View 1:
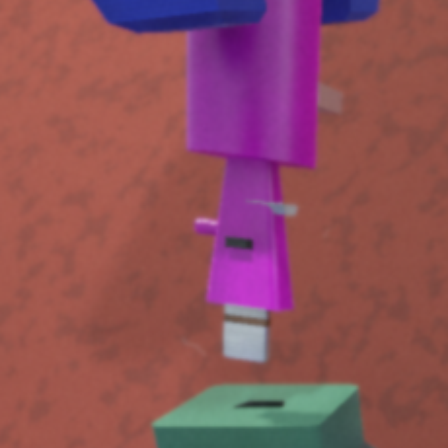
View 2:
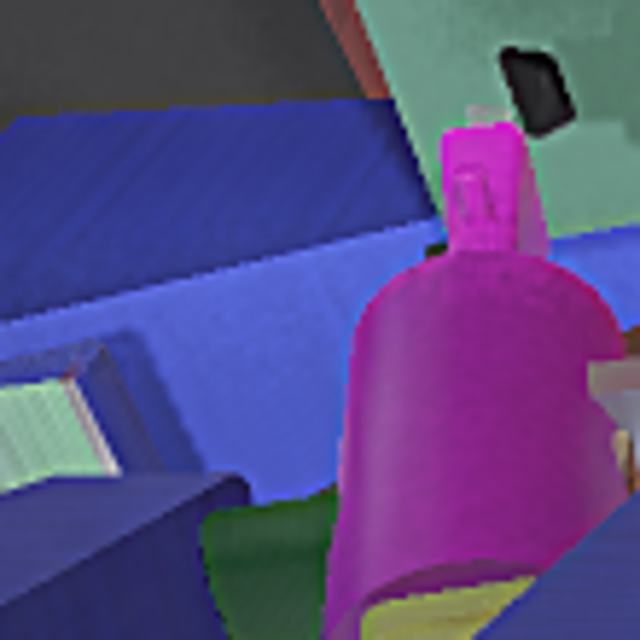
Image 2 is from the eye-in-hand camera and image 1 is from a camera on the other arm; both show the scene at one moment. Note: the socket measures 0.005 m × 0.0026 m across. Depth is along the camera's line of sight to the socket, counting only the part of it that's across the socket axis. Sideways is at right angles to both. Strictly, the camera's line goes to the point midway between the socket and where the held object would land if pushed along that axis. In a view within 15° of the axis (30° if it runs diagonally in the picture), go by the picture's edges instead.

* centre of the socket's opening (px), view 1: [262, 404]
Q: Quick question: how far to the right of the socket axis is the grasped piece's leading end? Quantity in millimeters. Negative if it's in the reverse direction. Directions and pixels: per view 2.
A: -1
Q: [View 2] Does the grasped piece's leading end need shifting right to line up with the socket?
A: yes
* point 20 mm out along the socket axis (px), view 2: [459, 277]
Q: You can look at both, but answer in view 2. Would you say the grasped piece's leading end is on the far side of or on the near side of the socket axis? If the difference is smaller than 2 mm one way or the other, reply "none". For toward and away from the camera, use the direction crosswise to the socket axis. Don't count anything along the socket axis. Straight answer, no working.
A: none
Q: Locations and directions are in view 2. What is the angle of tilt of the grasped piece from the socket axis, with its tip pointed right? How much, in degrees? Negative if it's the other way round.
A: -10.2
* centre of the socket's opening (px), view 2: [538, 91]
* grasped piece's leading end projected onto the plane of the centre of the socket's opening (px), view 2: [516, 96]
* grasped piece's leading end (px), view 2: [497, 139]
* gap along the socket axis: 5 mm
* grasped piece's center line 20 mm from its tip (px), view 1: [253, 148]
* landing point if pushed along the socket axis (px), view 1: [257, 407]
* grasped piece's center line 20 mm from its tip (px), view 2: [490, 372]
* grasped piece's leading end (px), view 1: [249, 358]
